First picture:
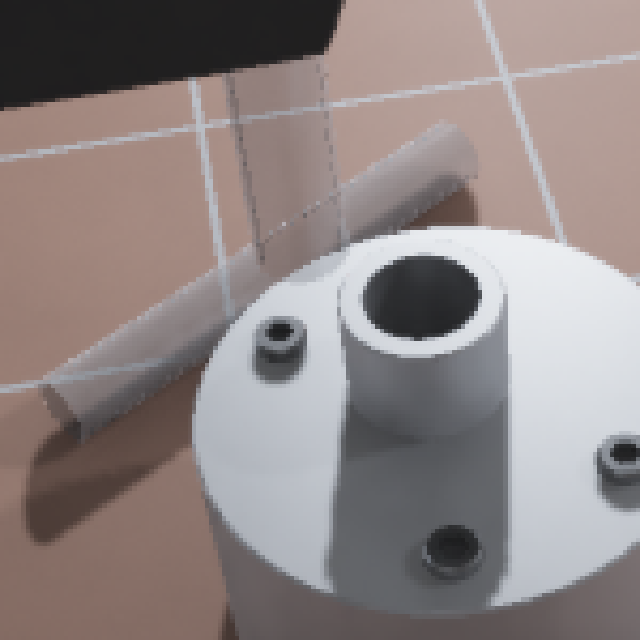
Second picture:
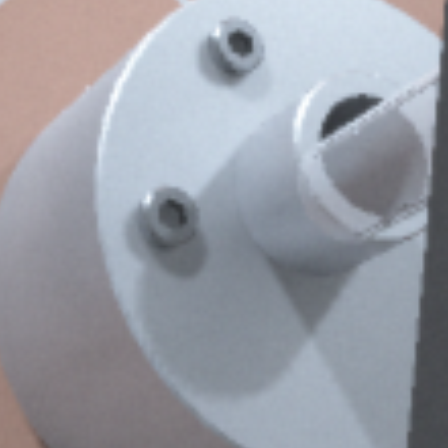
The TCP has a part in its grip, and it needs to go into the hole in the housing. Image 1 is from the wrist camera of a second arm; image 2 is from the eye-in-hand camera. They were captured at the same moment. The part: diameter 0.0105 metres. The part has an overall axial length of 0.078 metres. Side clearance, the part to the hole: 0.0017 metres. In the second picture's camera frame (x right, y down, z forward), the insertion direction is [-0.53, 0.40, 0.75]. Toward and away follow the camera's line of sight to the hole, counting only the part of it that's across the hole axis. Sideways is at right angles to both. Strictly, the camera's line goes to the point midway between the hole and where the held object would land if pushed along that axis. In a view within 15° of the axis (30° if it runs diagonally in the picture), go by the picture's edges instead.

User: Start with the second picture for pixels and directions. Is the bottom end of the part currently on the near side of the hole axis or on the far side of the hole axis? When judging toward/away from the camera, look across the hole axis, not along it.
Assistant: Near side

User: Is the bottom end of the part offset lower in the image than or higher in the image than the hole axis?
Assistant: Lower

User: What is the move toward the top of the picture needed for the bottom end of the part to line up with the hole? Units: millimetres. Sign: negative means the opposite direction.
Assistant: 2

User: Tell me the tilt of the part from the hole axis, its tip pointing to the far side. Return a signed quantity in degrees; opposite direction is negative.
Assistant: 0
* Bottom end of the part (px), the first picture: [301, 250]
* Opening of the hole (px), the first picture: [421, 296]
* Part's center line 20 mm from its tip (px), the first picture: [279, 109]
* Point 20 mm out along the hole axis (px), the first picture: [409, 164]
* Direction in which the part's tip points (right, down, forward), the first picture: [0.04, 0.67, 0.74]
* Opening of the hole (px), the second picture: [374, 154]
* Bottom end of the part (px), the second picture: [344, 190]
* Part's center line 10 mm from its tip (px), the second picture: [399, 158]
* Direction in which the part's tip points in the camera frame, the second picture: [-0.53, 0.40, 0.75]
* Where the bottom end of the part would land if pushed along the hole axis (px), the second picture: [298, 216]
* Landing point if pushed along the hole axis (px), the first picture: [310, 306]

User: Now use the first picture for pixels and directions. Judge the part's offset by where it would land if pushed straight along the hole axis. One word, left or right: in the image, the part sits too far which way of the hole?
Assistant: left

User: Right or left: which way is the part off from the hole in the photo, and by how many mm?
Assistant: Left, 13 mm
